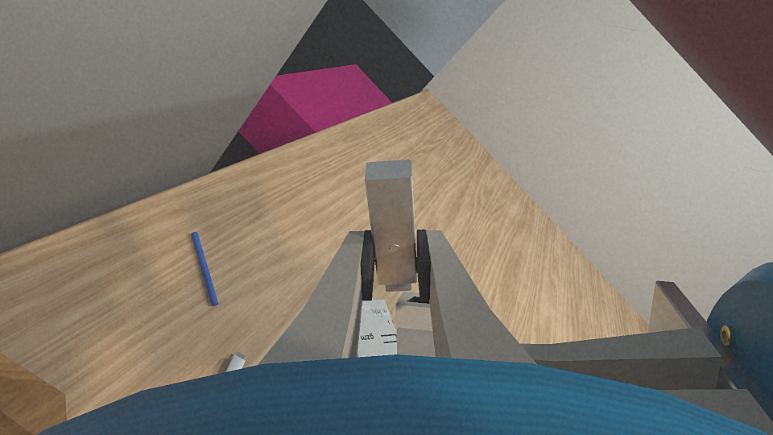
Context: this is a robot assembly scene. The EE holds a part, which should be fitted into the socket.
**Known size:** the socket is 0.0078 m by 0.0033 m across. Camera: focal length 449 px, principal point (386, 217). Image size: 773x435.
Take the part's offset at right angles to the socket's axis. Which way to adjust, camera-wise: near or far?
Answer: Near.
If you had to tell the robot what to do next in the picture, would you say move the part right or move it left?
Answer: I'd say move it right.
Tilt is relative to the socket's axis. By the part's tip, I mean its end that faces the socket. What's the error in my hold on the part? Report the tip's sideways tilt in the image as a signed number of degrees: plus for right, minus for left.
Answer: 2°
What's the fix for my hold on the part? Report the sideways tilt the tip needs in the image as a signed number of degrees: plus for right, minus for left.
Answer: -2°
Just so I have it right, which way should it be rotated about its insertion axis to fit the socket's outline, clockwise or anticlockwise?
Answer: Clockwise
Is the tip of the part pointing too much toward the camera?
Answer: No
